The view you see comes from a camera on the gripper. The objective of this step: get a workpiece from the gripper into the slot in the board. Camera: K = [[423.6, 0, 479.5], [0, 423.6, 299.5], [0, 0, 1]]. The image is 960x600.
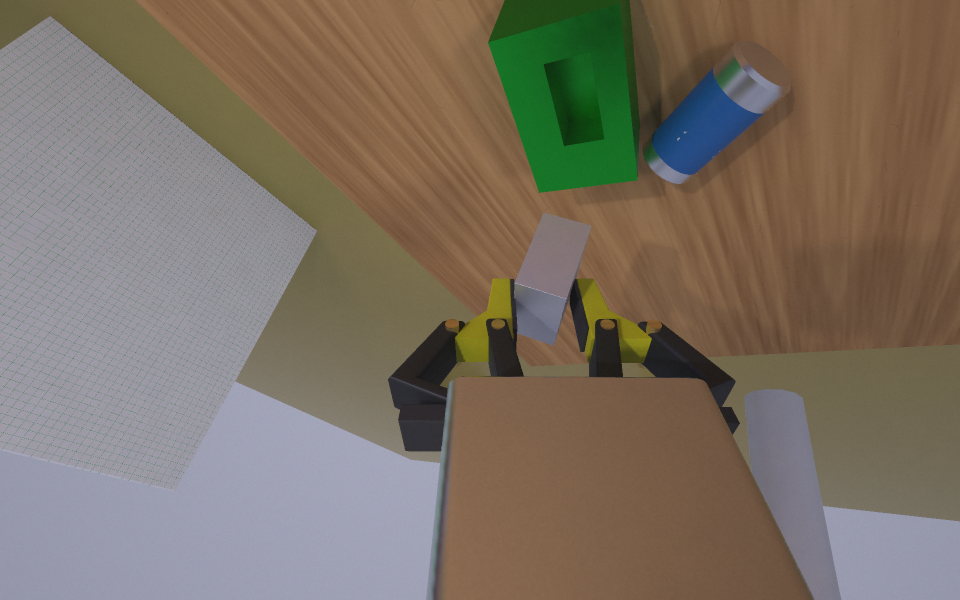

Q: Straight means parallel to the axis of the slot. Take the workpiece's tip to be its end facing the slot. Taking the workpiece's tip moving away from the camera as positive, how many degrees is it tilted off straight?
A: -3°
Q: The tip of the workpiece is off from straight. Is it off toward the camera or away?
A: toward
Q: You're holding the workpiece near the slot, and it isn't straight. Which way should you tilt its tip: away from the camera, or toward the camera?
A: away
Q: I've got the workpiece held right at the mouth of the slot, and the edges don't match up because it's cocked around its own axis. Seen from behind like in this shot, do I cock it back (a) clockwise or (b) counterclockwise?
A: b
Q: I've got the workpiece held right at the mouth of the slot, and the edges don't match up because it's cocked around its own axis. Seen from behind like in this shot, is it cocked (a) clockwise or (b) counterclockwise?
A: a
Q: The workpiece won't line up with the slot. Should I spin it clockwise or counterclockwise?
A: Spin it 20° counterclockwise.
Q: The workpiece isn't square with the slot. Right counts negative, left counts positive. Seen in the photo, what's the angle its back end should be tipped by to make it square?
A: -9°
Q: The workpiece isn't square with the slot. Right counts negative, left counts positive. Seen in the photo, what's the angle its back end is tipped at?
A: 9°
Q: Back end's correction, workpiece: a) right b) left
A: a
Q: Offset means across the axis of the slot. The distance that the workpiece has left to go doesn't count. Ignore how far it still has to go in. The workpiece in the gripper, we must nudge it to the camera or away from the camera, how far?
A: To the camera, 22.6 mm.
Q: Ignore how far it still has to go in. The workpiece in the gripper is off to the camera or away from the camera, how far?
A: Away from the camera, 22.6 mm.
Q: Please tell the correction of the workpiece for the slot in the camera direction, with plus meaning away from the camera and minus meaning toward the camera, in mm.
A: -22.6 mm
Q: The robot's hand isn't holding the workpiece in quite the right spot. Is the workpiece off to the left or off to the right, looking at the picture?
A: It's off to the right.
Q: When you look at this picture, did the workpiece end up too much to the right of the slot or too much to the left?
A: right
